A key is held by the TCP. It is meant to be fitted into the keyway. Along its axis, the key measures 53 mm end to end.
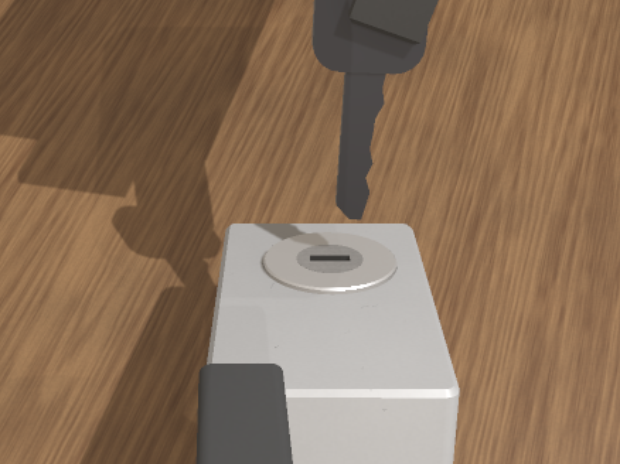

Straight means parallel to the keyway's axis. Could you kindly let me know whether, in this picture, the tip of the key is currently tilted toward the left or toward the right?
The tip is tilted toward the left.
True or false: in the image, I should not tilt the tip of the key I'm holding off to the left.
True
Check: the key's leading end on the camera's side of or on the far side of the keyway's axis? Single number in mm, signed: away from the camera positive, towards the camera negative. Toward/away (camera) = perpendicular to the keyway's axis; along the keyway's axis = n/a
0.0
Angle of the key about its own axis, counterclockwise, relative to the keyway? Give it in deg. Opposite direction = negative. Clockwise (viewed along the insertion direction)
1.7
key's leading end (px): (354, 217)
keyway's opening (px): (329, 258)
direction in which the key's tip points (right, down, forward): [-0.04, 0.91, 0.40]
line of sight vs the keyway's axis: 64.6°
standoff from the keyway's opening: 9.7 mm
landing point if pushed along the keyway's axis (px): (353, 259)
